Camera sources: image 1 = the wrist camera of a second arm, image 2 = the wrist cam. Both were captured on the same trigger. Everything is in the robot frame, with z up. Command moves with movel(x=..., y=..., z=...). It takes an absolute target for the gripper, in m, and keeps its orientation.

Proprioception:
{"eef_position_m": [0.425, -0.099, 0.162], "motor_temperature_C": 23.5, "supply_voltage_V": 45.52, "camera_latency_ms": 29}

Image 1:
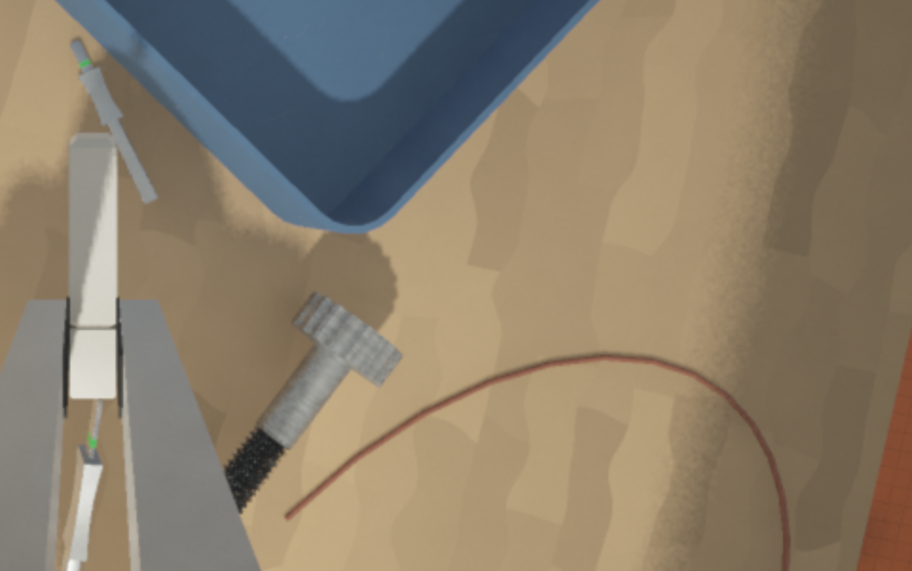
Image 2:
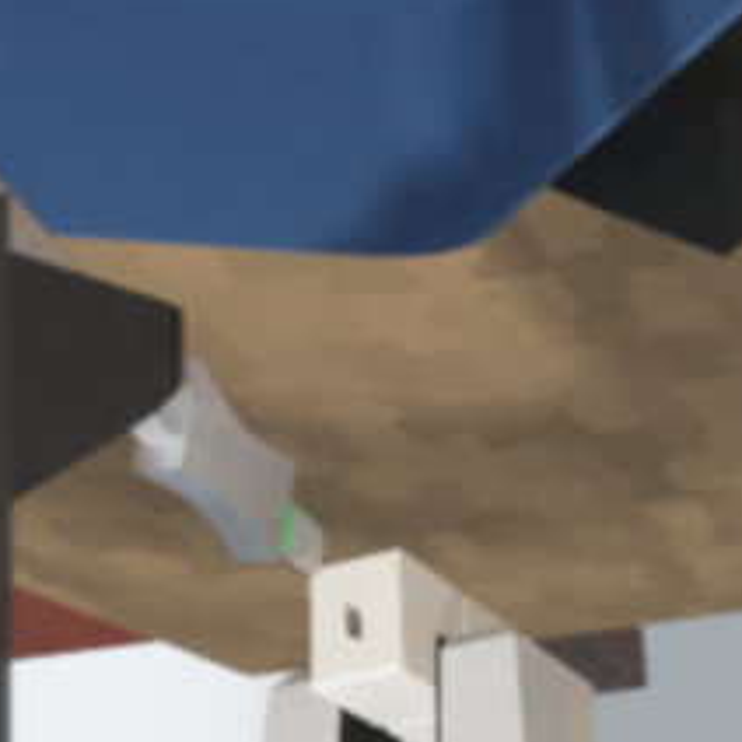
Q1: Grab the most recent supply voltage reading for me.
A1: 45.52 V
